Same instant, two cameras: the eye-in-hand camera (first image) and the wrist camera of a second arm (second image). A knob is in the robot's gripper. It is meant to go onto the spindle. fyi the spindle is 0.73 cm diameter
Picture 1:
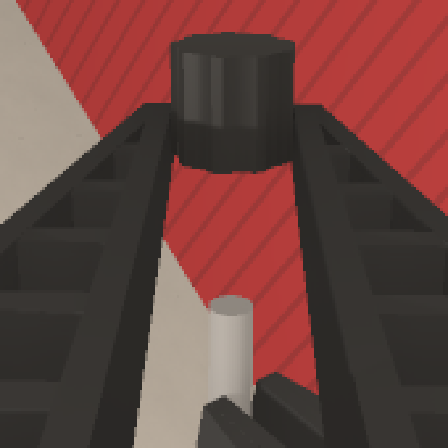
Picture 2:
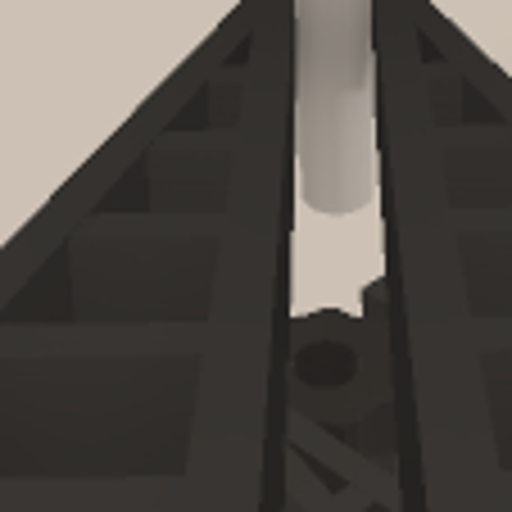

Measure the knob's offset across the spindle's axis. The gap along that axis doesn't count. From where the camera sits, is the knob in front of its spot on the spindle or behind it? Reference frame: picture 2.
behind
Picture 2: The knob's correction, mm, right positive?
1.6 mm
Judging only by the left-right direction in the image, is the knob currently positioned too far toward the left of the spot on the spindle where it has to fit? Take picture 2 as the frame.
Yes
